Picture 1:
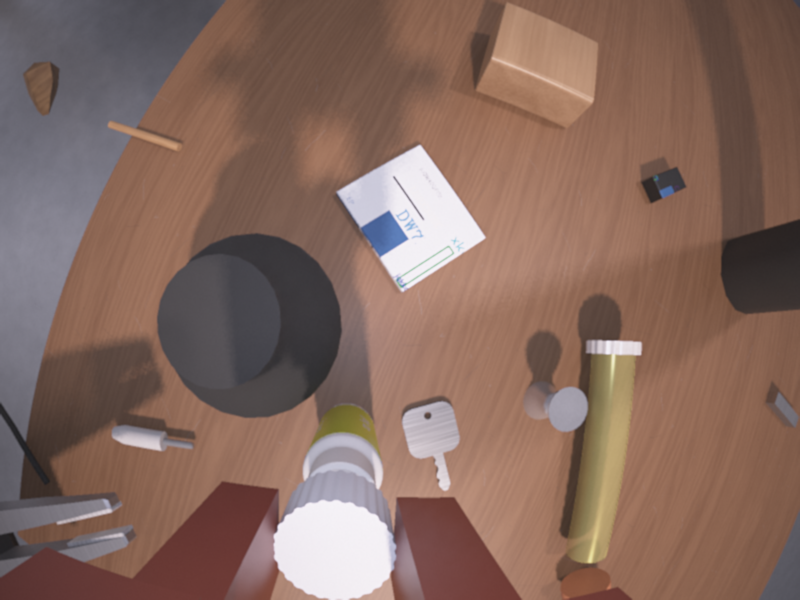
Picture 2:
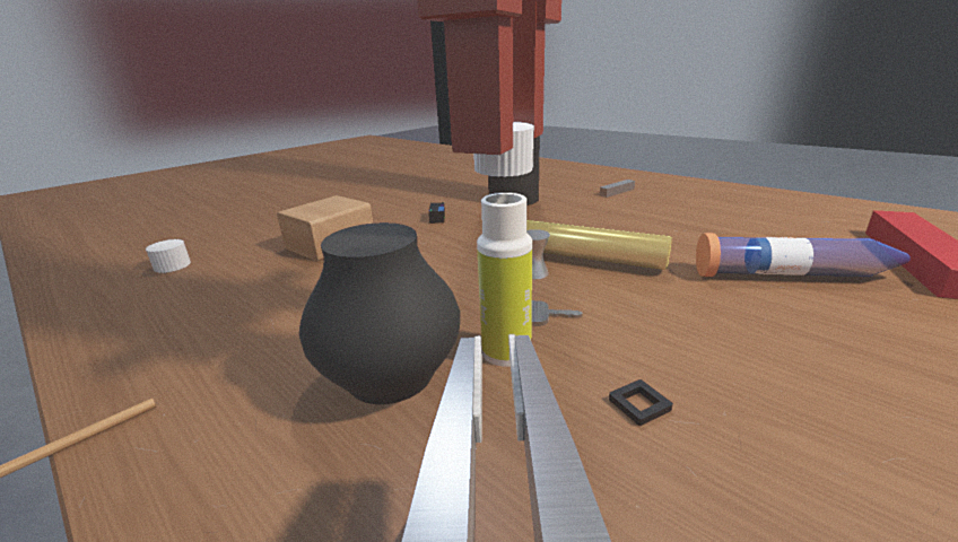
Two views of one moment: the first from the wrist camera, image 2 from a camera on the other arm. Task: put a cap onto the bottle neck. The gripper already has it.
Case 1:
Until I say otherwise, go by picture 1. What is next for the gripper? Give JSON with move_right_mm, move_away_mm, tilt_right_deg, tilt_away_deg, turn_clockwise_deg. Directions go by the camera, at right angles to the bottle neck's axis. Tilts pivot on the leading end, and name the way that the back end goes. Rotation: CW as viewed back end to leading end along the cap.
{"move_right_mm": 0.1, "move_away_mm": 0.0, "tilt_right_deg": 1, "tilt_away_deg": -1, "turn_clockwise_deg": 0}
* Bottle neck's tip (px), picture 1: (340, 496)
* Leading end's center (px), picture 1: (338, 516)
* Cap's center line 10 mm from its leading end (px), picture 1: (336, 534)
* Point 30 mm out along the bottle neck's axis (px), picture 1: (336, 543)
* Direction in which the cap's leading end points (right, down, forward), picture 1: [-0.09, 0.06, 0.99]
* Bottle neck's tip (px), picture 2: (503, 198)
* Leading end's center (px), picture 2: (503, 168)
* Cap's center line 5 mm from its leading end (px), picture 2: (503, 158)
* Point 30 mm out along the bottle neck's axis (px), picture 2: (502, 135)
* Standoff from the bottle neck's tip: 14.7 mm
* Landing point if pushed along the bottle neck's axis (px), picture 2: (503, 198)
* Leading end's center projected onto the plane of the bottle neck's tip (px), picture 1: (340, 496)

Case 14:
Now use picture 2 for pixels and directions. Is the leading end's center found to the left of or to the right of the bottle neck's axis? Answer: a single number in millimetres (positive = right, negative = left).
0.0
